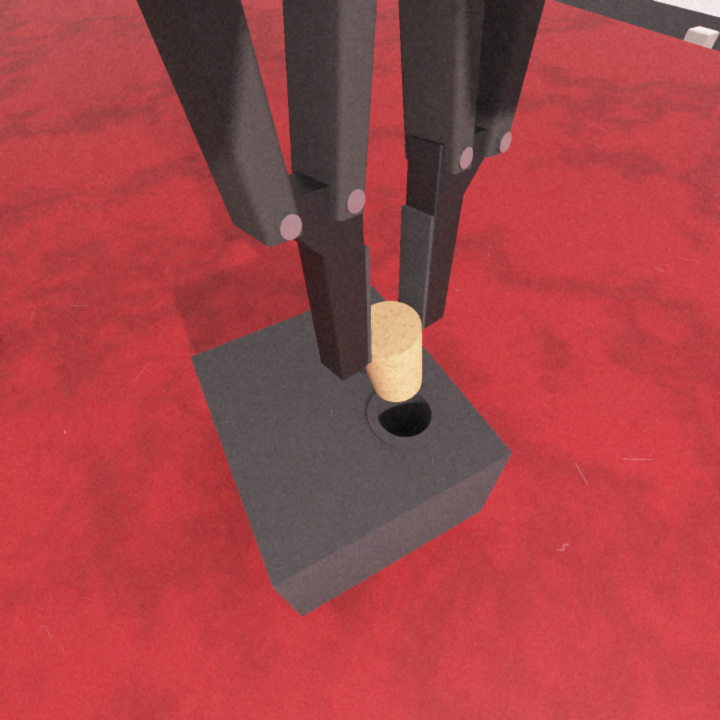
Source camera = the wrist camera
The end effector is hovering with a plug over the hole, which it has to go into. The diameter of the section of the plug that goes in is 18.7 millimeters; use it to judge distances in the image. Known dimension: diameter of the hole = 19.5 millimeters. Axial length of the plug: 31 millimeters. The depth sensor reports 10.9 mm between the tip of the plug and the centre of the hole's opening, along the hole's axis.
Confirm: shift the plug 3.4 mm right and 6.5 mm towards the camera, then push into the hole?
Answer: No. Tilt the plug's top 7° right and 8° away from the camera, pivoting on its leading end. Then make that move, and push it straight in.
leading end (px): (396, 379)
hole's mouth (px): (404, 413)
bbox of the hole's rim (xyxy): [377, 390, 431, 436]
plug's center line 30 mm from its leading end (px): (387, 329)
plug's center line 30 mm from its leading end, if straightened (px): (400, 319)
